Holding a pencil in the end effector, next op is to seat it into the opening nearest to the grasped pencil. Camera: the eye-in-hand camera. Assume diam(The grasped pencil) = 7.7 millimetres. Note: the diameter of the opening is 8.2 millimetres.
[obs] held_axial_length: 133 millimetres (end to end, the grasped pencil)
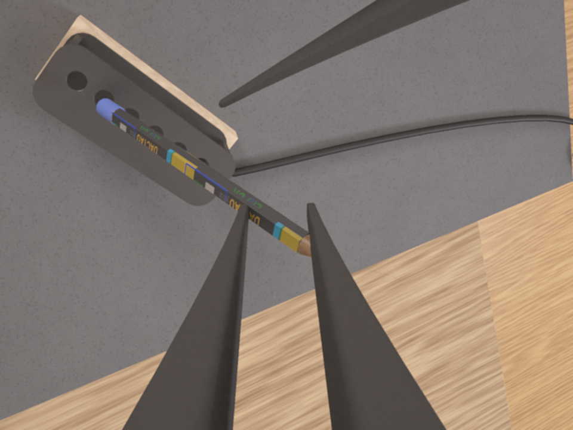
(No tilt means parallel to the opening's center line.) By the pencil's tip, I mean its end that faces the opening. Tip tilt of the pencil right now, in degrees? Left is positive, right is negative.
+30°
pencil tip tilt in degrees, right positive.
-30
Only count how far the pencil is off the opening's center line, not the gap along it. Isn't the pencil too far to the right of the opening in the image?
Yes
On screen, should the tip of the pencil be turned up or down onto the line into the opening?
down
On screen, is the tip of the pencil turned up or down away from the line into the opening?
up
